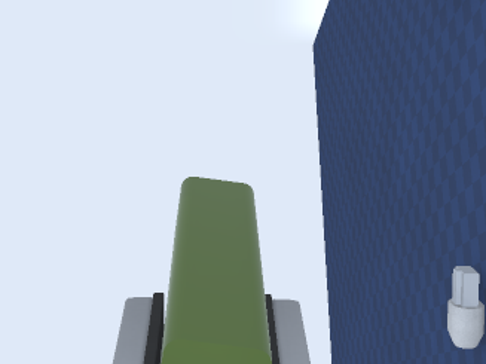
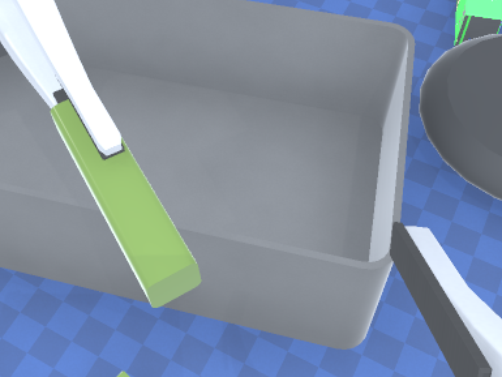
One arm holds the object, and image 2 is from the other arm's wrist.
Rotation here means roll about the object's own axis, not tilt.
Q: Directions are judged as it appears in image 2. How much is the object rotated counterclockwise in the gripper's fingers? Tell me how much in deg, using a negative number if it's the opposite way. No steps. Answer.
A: 7
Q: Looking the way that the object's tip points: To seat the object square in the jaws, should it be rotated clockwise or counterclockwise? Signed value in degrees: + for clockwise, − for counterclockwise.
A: -7
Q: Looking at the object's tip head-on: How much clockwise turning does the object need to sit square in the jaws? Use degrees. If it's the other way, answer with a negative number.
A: 7
